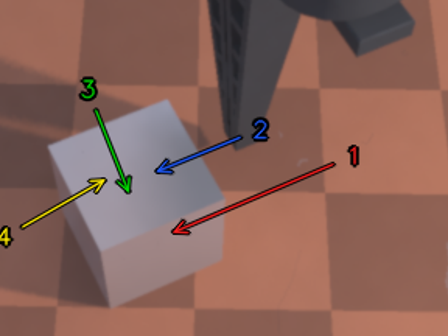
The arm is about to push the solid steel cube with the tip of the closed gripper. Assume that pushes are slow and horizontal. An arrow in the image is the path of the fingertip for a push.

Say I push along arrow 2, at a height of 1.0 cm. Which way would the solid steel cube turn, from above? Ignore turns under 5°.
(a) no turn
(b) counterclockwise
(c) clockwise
b

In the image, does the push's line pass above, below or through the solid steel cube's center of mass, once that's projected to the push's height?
Above it

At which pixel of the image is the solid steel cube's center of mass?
[138, 205]

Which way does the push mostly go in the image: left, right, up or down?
left

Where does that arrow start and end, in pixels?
From [240, 137] to [157, 171]
